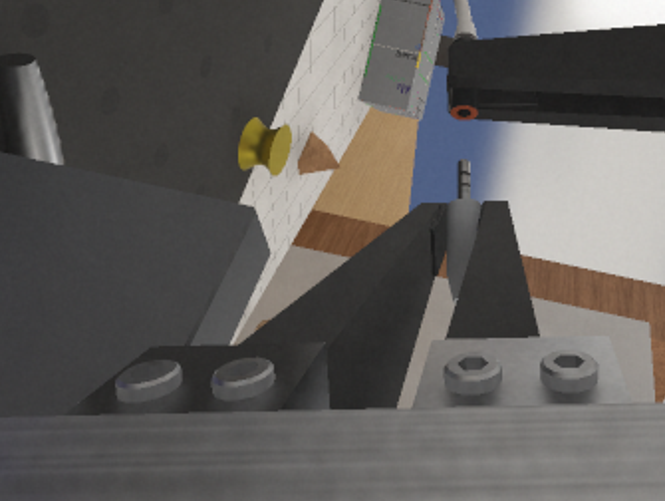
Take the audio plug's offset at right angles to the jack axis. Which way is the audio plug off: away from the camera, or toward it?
away

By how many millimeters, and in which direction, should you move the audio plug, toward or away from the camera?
2.7 mm toward the camera
